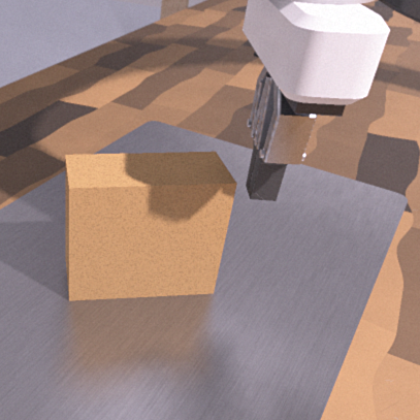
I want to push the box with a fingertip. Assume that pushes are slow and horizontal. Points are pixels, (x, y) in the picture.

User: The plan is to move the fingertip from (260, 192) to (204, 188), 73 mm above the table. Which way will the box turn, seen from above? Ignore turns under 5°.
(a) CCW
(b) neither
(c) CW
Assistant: b
